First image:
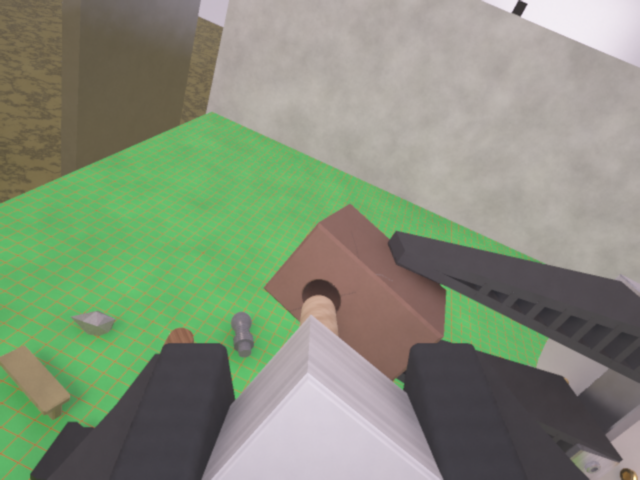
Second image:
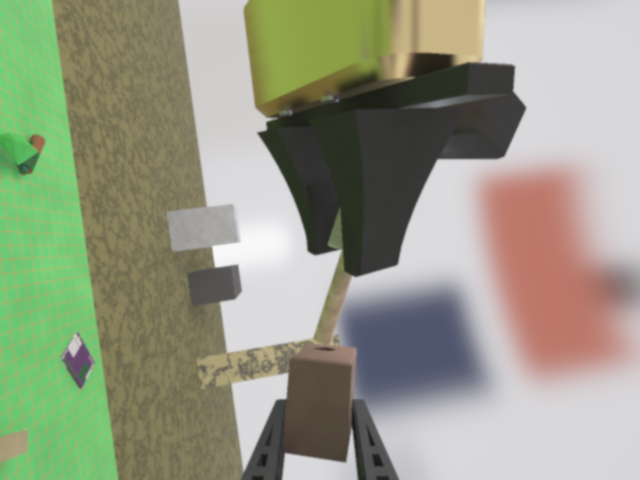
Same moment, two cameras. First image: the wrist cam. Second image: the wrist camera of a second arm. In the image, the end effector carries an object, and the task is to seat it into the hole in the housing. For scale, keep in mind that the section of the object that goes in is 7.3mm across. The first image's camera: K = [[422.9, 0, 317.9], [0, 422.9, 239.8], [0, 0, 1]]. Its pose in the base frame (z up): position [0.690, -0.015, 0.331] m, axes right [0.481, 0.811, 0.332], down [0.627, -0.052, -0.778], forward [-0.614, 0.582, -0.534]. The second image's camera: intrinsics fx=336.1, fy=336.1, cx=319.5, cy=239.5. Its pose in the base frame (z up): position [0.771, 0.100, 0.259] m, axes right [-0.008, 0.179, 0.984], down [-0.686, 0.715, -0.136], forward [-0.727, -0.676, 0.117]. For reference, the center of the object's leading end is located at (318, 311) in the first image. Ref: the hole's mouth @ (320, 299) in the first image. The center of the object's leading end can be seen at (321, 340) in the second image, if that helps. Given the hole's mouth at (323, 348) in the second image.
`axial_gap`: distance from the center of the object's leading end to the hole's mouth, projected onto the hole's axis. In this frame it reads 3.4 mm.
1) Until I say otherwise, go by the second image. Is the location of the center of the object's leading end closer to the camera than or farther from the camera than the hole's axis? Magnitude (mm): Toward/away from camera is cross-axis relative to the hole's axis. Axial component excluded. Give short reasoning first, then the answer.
The second image: tip at (321, 340), hole at (323, 348)
The first image: tip at (318, 311), hole at (320, 299)
Let g be the gap along the axis, d the offset away from the second image's camera, and s the offset to the right in the second image
s ≈ -1.1 mm
In the second image it looks 3.1 mm out along the axis: 0.99 g + 0.16 d = 3.1
In the first image it looks 1.4 mm across the axis (right is positive): -1.0 d - 0.09 s = 1.4
Solving: g = 3.3 mm, d = -1.3 mm
Answer: 1.3 mm closer

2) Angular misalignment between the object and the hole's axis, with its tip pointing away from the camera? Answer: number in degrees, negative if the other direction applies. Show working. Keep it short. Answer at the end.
If it were straight, the object would be seen about 82° from end-on
It's seen about 71° from end-on
Its rear end leans 82 - 71 = 11° closer to the camera, so its tip points farther from the camera
Answer: 11

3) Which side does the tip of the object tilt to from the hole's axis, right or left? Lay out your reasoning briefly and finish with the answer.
Tip at (321, 340)
20 mm back along its center line: (336, 294)
If it were straight, that would be at (325, 290)
The difference has a component of 11.6 px right
At about 2.45 px/mm, that's 11.6 / 2.45 = 4.7 mm
Its rear end leans asin(4.7 / 20) = 14° that way, so its tip points left
Answer: Left

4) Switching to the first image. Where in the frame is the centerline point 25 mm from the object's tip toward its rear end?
(318, 360)

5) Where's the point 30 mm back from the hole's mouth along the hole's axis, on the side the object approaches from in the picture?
(264, 365)

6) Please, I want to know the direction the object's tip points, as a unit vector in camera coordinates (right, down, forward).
[0.00, -0.14, 0.99]

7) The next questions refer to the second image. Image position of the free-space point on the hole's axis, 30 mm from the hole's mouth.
(329, 275)

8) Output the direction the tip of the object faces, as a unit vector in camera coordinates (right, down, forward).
[-0.30, 0.95, 0.06]

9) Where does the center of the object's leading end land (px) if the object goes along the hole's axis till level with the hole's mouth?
(321, 348)

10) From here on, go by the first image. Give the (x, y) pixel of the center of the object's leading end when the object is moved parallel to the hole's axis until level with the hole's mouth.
(322, 306)

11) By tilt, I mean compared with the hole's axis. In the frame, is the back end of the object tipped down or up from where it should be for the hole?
up

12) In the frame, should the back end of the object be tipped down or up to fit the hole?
down

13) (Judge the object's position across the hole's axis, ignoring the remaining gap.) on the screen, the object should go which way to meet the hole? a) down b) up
b

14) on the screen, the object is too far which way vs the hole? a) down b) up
a

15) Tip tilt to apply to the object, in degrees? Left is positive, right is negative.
-17°

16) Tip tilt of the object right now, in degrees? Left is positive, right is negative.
+17°
